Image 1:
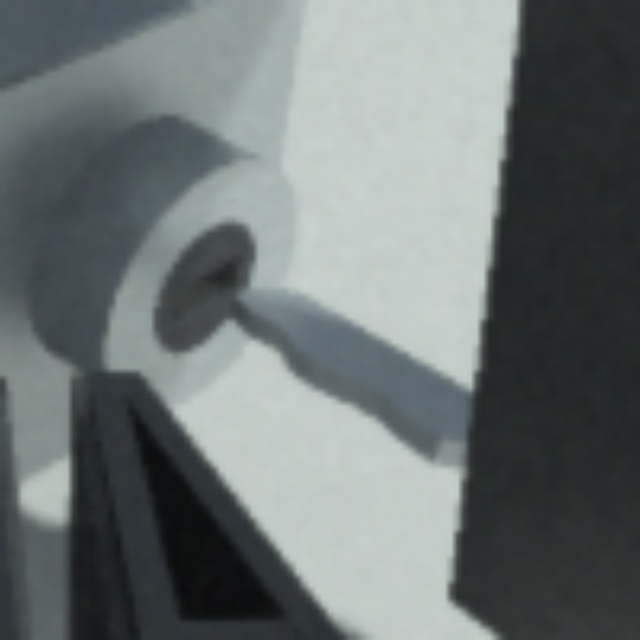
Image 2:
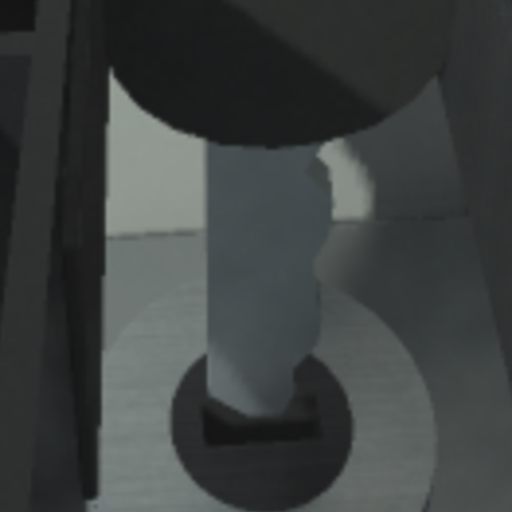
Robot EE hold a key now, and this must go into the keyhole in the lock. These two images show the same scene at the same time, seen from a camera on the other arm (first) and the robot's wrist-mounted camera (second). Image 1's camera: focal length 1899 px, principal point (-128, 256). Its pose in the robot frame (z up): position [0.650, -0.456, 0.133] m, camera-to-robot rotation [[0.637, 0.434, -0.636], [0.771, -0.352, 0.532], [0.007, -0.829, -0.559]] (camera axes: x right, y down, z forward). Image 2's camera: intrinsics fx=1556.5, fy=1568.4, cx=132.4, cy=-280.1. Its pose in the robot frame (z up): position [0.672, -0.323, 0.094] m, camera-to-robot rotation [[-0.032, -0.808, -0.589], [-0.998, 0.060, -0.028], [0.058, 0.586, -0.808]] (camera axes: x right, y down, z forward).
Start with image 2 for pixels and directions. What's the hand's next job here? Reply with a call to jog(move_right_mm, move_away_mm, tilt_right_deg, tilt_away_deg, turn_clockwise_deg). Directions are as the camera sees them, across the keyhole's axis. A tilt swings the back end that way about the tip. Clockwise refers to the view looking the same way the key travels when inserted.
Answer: jog(-0.1, 0.8, 0, 0, -3)
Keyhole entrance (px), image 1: (205, 288)
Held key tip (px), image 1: (242, 302)
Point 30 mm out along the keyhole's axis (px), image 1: (461, 440)
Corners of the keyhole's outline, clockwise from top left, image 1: (174, 290), (239, 256), (235, 285), (170, 320)
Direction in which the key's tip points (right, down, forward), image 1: [-0.64, -0.43, 0.64]
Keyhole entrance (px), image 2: (261, 421)
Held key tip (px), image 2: (263, 398)
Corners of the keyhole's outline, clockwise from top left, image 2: (200, 404), (316, 396), (323, 438), (204, 447)
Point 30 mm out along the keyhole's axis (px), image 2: (268, 179)
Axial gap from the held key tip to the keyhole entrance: 5 mm
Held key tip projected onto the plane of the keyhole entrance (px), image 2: (262, 431)
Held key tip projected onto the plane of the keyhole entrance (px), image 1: (206, 281)

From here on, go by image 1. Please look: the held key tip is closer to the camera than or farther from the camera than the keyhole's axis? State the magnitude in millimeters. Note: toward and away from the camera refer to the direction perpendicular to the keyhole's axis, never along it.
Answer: Closer, 1 mm

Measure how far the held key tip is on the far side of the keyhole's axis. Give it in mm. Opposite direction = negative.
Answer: -1
